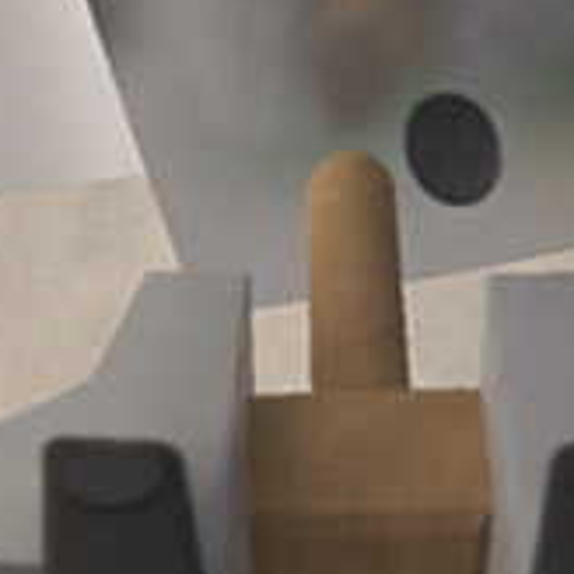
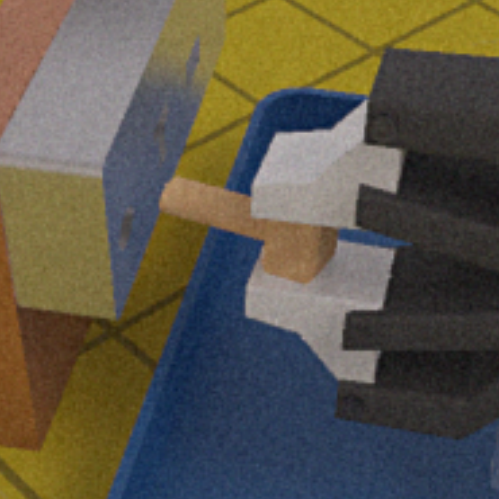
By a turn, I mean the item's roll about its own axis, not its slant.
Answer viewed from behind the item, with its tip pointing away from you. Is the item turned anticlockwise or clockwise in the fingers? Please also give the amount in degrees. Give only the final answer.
0 degrees
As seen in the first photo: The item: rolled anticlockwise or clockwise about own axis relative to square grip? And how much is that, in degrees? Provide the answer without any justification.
0 degrees
